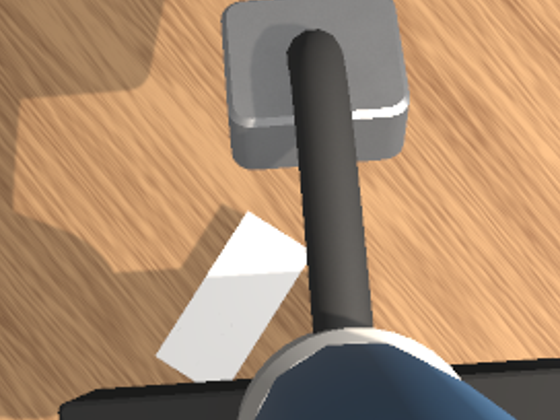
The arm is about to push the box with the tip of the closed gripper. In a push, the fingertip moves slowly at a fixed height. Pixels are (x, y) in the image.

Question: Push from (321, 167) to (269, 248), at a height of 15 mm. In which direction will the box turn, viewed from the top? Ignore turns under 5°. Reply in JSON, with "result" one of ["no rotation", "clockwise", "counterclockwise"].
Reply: {"result": "no rotation"}
